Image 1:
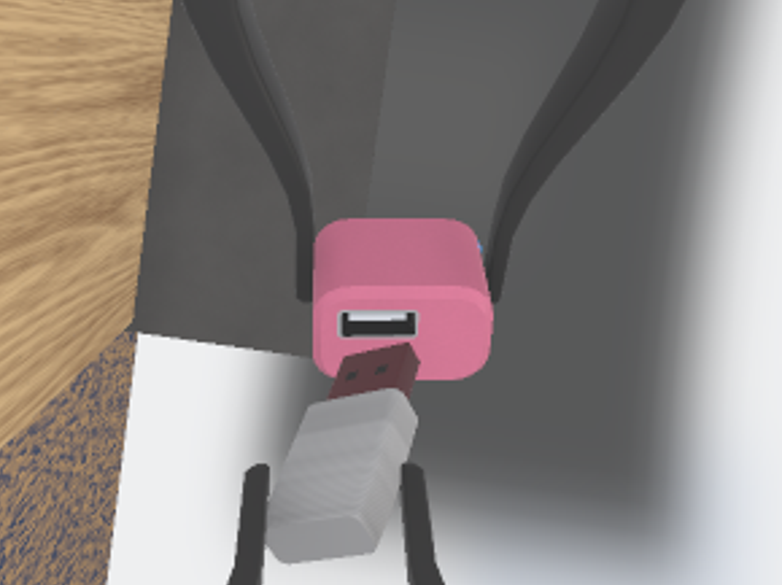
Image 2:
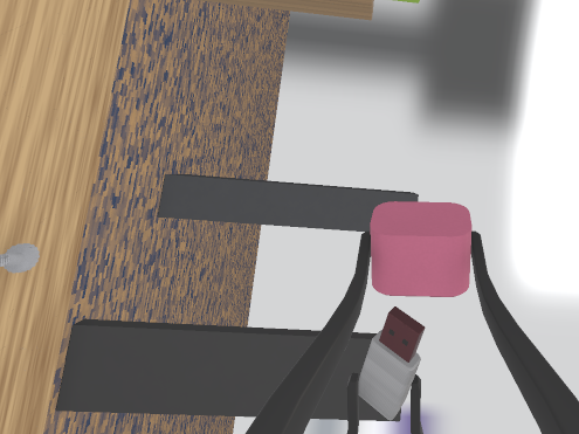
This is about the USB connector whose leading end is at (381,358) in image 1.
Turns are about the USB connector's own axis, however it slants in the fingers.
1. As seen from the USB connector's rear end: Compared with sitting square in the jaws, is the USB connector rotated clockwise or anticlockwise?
Anticlockwise
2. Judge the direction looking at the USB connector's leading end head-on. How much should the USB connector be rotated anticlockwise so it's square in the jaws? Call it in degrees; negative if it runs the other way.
+28
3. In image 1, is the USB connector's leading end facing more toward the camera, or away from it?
Away
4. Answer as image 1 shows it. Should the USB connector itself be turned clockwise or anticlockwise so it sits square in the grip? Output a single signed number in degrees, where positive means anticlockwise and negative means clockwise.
-28
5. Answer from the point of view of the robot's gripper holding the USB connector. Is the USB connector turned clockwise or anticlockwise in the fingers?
Anticlockwise
